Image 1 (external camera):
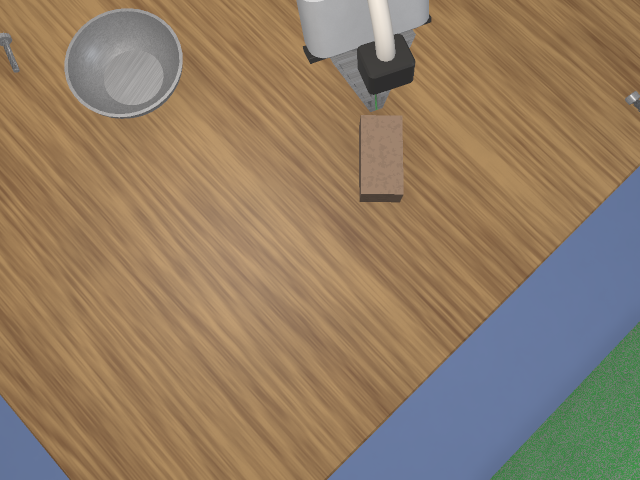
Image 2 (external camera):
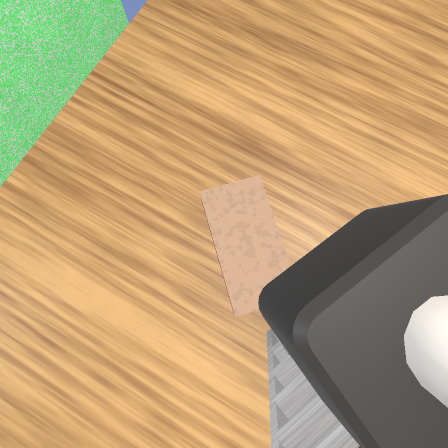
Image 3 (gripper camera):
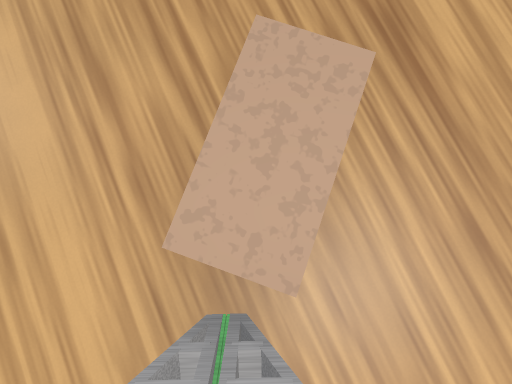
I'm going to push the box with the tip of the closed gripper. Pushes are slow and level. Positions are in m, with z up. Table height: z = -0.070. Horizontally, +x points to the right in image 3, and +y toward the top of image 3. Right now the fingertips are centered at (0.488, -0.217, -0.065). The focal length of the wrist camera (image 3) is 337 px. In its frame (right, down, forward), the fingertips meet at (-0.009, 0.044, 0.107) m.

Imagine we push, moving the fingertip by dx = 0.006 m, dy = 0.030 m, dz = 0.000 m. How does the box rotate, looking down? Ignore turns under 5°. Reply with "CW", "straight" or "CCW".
straight

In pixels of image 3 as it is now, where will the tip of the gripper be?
(245, 236)
